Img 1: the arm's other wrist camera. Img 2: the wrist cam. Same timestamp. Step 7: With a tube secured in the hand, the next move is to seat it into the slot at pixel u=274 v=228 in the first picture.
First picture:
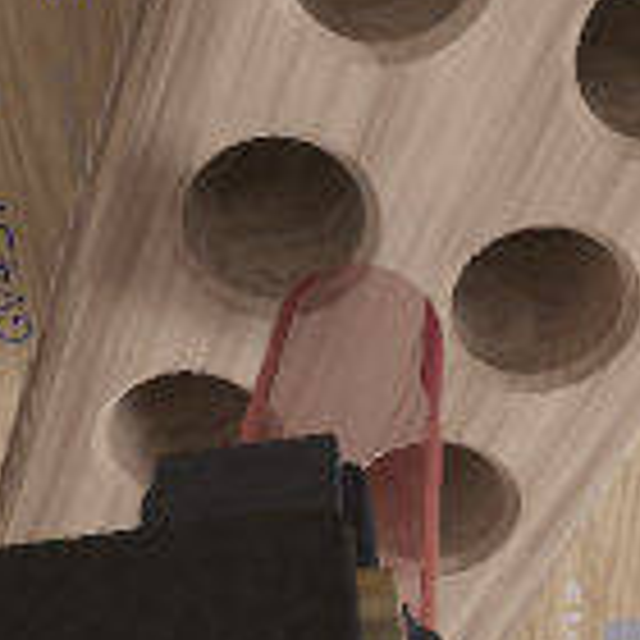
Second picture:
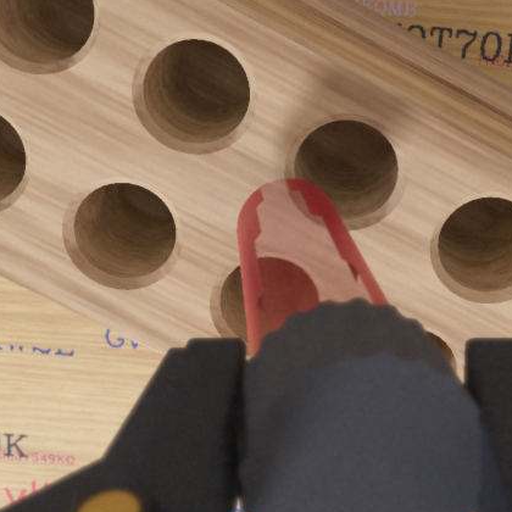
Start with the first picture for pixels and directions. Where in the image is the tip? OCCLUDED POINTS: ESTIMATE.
(358, 340)

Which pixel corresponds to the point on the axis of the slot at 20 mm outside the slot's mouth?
(273, 320)

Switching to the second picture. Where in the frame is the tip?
(287, 226)

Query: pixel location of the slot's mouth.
(346, 173)

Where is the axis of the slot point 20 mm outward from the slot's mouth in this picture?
(344, 209)

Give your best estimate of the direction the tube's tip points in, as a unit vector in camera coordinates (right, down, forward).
[-0.18, -0.14, 0.97]

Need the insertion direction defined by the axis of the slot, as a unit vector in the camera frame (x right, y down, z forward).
[0.01, -0.24, 0.97]

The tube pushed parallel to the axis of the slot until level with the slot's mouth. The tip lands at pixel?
(291, 209)

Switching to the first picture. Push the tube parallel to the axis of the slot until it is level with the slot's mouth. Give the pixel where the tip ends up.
(354, 300)

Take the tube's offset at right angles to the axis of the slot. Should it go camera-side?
Yes.

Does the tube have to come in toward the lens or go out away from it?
in

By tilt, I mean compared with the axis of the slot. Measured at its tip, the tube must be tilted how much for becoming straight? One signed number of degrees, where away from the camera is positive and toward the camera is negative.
-10°

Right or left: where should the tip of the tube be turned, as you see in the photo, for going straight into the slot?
left

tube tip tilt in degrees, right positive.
6
